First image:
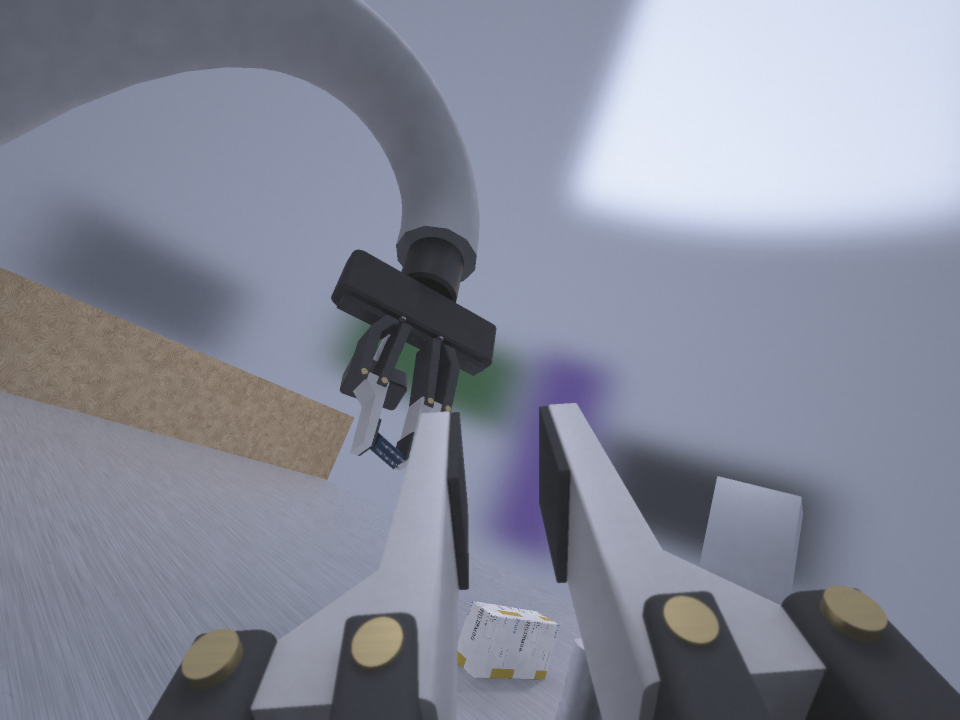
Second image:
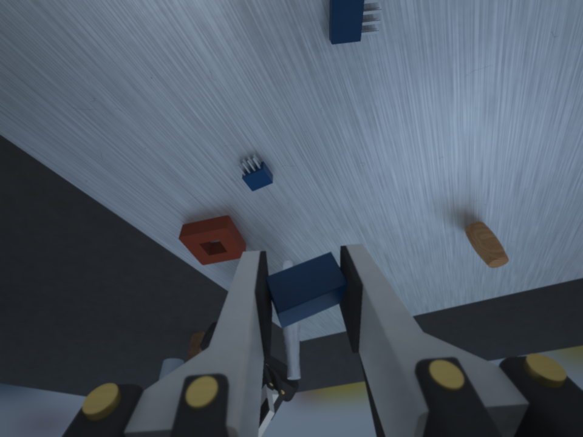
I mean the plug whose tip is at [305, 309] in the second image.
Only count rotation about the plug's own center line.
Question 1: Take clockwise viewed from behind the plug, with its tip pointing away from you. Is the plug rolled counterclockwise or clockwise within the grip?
counterclockwise

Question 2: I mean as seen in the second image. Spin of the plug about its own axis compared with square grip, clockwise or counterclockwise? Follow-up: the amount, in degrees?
counterclockwise, 19°

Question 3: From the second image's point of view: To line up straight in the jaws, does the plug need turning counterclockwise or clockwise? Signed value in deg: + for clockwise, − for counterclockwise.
19

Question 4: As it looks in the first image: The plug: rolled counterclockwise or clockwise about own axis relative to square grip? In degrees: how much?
clockwise, 19°
